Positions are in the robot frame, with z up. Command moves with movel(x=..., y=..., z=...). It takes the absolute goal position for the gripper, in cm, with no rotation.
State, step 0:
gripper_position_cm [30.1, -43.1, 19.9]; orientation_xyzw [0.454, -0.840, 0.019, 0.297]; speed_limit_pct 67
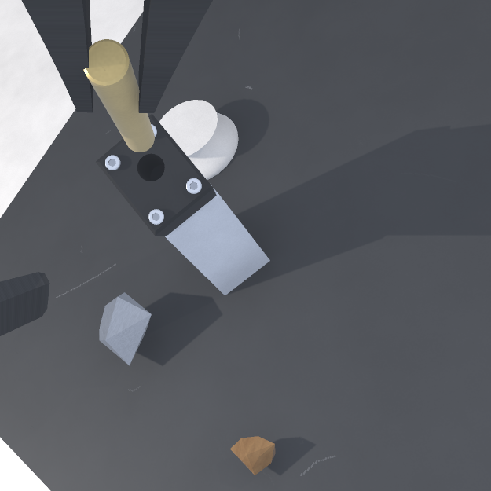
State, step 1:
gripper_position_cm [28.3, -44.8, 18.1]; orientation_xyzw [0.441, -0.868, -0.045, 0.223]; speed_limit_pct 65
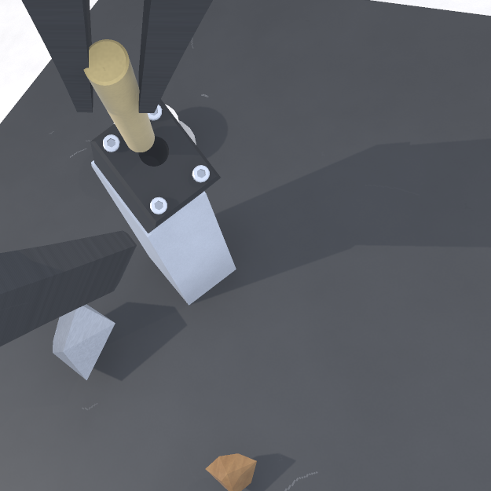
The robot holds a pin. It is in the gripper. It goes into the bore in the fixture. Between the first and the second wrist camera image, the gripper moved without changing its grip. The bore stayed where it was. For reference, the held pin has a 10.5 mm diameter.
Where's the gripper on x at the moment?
28.3
